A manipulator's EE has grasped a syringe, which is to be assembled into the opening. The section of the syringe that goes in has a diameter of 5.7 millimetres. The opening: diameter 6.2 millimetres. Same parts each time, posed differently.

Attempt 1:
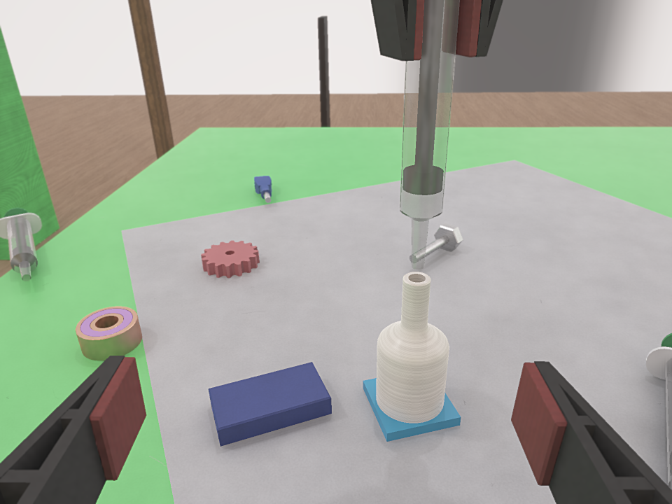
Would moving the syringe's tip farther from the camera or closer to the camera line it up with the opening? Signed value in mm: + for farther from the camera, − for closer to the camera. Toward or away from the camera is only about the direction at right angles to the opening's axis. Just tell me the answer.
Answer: 0.0
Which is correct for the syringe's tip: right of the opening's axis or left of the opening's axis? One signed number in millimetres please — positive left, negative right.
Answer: 0.0
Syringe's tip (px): [417, 266]
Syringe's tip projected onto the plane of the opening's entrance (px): [416, 278]

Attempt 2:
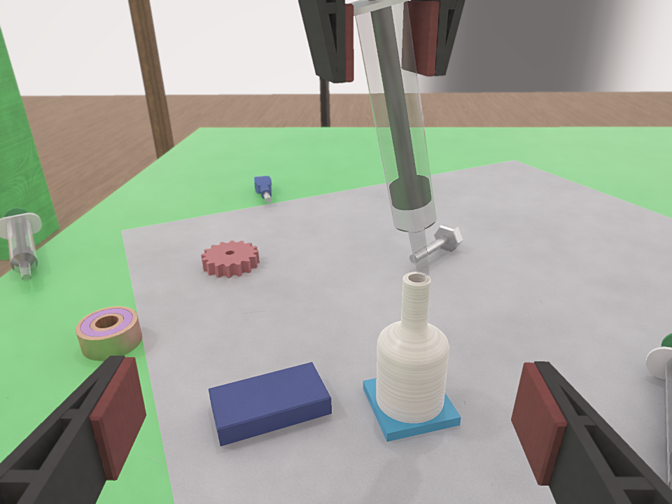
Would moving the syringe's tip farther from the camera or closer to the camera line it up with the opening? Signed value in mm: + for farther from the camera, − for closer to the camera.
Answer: 0.3
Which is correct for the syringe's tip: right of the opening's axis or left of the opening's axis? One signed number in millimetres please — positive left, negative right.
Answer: -2.1
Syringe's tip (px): [423, 272]
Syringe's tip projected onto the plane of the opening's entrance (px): [422, 278]

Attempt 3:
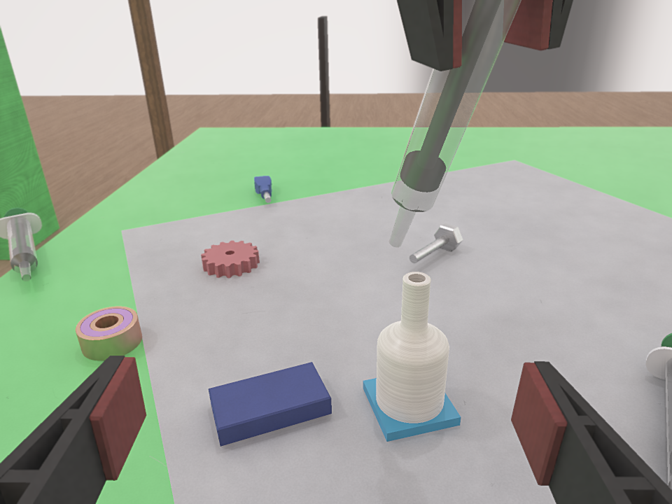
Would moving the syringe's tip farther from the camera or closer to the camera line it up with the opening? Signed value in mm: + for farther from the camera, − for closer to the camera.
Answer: -2.8
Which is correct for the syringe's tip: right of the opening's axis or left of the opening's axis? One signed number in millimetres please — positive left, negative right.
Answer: 8.2
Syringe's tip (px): [395, 242]
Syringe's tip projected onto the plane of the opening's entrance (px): [394, 273]

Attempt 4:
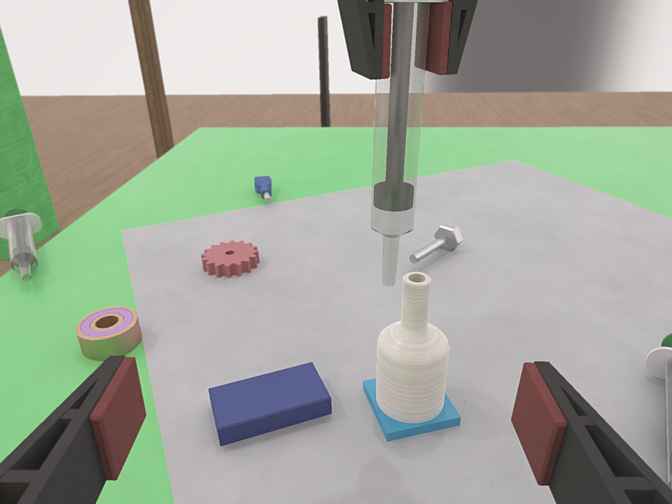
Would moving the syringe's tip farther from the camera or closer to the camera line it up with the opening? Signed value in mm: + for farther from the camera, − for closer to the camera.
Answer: 5.8
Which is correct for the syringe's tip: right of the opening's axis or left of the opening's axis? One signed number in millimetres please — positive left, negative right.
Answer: 9.7
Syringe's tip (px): [388, 283]
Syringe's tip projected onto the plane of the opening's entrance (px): [388, 284]

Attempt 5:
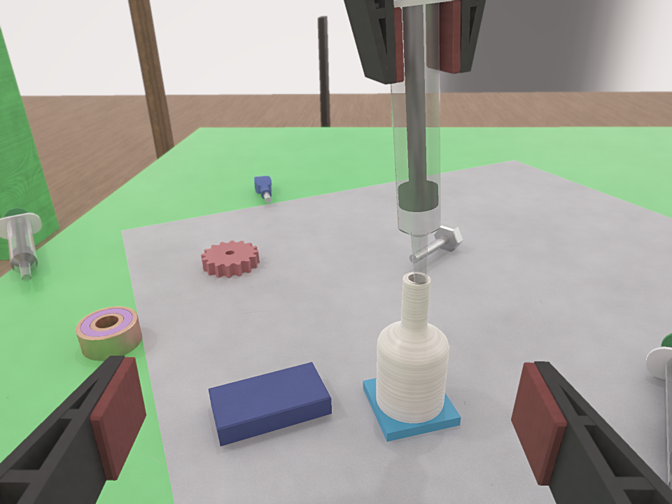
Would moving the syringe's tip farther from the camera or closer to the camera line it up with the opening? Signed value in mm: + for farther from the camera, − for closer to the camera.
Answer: 2.4
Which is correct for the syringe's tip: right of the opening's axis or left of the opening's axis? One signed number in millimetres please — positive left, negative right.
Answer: -1.4
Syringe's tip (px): [420, 280]
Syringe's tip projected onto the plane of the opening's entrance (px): [420, 281]

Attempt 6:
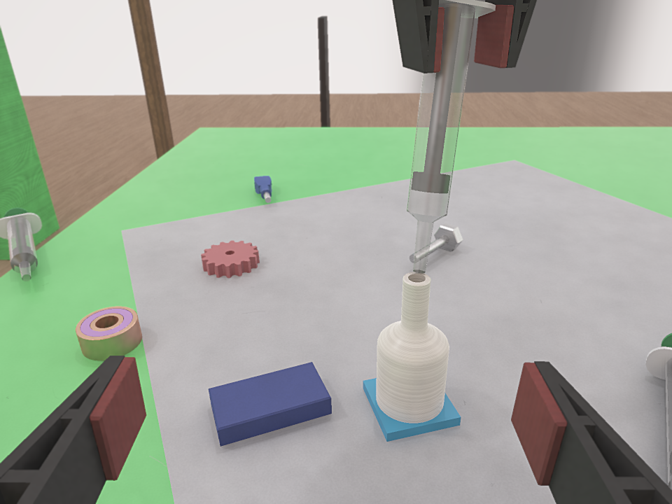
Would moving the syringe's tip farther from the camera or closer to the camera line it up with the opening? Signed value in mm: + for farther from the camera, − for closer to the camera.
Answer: -3.0
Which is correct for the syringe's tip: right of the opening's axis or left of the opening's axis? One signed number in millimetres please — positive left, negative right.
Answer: -0.7
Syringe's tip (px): [419, 271]
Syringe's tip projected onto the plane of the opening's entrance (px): [419, 274]

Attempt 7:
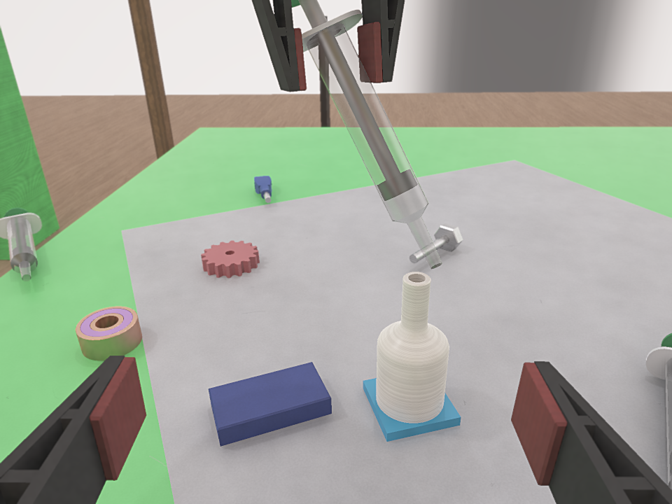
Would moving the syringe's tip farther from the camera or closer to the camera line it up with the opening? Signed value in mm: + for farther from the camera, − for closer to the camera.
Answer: -3.4
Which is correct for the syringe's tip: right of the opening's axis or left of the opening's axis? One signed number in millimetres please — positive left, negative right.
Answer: -6.5
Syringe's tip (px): [436, 265]
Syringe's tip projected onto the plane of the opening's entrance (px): [435, 274]
